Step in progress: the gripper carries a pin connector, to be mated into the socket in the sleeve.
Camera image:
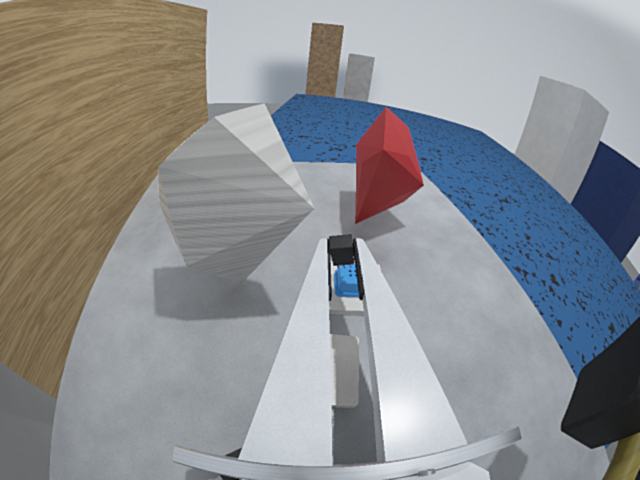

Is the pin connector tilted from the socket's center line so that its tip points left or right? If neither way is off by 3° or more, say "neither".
right
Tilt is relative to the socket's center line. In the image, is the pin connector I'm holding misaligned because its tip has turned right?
Yes
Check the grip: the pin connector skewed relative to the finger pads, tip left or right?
right
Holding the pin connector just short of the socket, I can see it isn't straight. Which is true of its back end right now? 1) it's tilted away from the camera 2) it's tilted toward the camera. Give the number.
2
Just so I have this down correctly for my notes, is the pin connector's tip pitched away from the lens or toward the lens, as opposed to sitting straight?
Away
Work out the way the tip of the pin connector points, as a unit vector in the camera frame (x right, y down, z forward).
[0.15, 0.56, 0.82]
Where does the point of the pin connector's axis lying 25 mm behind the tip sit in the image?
(340, 241)
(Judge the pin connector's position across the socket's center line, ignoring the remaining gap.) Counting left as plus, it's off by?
8.1 mm
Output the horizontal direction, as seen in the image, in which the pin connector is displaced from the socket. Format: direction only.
left
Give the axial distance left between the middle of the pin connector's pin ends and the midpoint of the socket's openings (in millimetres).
10.7 mm
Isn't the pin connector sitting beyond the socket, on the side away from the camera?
No
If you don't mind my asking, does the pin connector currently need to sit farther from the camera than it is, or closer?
farther
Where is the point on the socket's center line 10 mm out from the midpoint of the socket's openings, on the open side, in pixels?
(359, 262)
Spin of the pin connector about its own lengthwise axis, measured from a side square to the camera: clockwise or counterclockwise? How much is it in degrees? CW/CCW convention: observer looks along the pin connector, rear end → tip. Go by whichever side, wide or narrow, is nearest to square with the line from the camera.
clockwise, 4°
